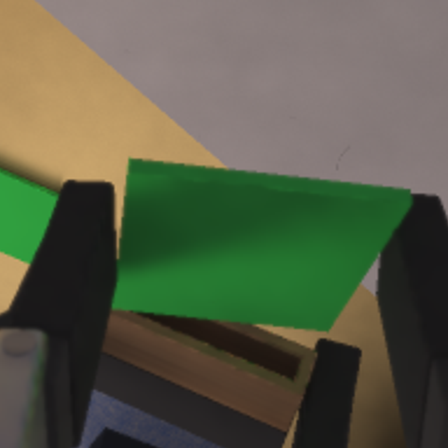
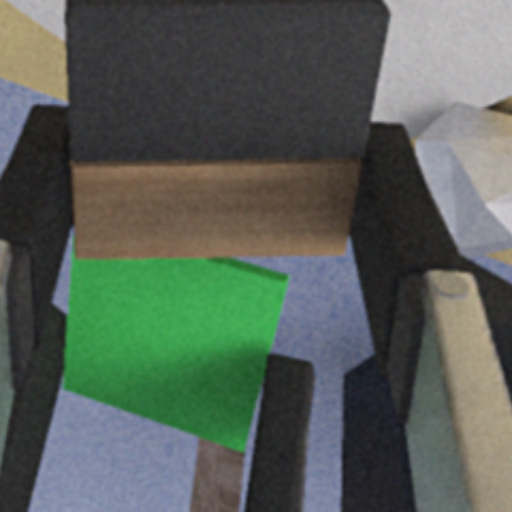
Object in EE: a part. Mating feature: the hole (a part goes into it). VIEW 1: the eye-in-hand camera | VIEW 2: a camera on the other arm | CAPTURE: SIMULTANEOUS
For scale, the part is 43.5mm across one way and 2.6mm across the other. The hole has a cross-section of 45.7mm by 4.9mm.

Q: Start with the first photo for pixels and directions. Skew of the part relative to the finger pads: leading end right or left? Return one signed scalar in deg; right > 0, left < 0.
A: -8

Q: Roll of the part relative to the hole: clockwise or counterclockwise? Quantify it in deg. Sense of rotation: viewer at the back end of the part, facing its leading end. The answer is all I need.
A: Counterclockwise, 19°

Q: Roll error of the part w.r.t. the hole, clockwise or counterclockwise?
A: Counterclockwise

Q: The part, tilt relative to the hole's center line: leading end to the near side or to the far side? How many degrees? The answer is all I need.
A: Far side, 1°

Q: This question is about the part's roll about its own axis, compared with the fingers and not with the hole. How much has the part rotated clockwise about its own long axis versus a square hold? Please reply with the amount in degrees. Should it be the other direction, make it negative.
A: 0

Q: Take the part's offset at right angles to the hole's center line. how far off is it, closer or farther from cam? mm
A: farther, 1.0 mm

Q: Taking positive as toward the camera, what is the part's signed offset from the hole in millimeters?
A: -1.0 mm

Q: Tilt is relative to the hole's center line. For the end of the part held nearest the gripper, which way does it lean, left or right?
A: right

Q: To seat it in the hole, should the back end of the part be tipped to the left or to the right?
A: left
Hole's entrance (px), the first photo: (191, 323)
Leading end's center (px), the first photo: (220, 314)
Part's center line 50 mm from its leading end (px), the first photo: (263, 197)
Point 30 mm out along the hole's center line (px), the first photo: (198, 258)
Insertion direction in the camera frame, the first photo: [-0.01, 0.61, 0.79]
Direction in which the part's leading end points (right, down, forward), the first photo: [-0.08, 0.58, 0.81]
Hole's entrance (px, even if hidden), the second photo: (207, 238)
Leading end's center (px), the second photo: (179, 246)
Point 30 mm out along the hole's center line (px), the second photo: (200, 340)
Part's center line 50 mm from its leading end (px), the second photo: (154, 401)
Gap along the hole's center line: 4.6 mm
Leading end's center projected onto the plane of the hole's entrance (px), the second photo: (180, 229)
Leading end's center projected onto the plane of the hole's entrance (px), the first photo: (219, 323)

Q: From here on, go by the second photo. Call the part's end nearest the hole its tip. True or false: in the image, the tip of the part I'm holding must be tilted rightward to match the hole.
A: False
